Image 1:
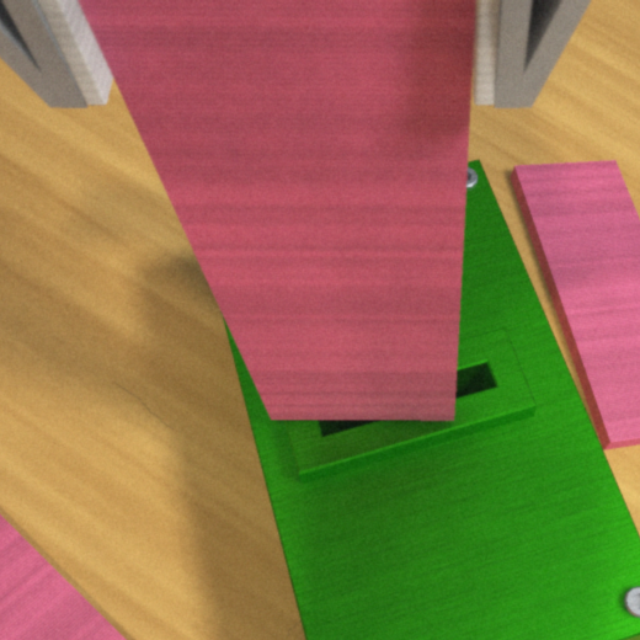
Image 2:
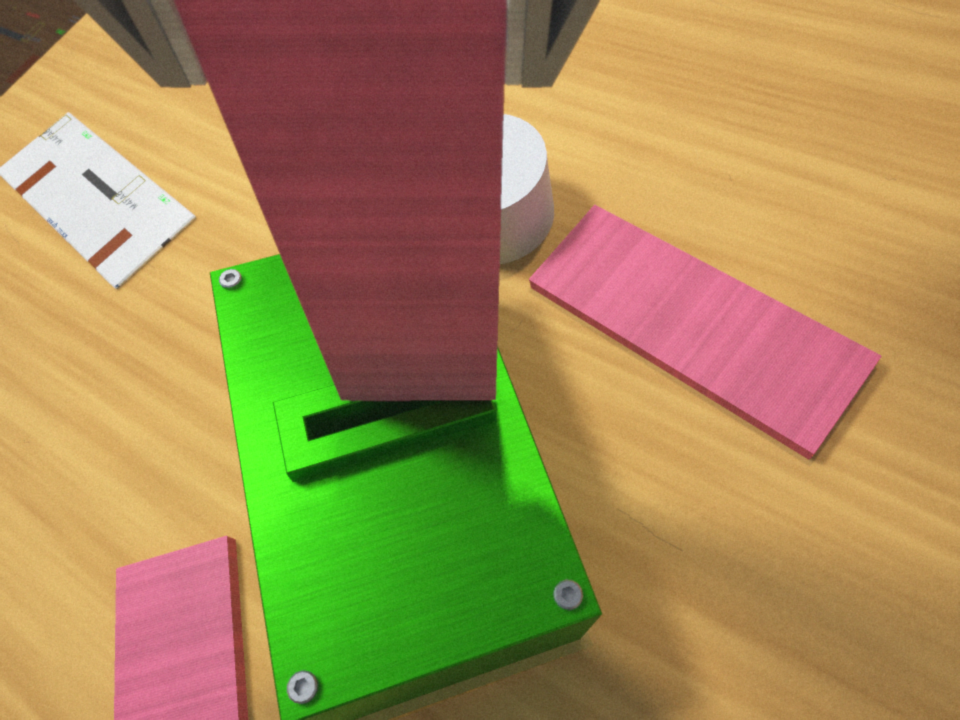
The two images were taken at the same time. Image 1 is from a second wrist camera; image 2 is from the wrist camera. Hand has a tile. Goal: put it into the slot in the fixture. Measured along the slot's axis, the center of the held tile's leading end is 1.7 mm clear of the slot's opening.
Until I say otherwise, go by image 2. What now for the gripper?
Roll the tile 18 degrees anticlockwise, as seen from its back end. Shift the tile 9 mm to the left and 1 mm toward the viewer. Then push it straight in.
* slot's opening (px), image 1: [406, 397]
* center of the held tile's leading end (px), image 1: [363, 407]
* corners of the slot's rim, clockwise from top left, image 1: [314, 409], [486, 360], [496, 385], [322, 435]
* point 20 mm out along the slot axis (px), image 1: [403, 348]
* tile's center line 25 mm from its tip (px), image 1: [351, 346]
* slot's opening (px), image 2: [383, 405]
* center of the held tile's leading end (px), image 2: [419, 390]
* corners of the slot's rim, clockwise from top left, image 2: [304, 417], [454, 373], [461, 394], [308, 440]
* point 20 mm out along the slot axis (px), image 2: [369, 363]
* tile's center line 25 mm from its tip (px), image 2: [408, 332]
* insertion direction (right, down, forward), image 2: [0.02, 0.49, 0.87]
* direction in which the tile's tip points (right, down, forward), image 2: [0.01, 0.50, 0.87]
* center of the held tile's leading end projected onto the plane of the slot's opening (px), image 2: [419, 393]
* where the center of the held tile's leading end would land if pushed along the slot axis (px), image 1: [363, 411]

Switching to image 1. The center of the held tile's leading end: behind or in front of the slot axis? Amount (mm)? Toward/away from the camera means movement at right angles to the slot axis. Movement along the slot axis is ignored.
2 mm in front

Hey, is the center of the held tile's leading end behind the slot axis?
no
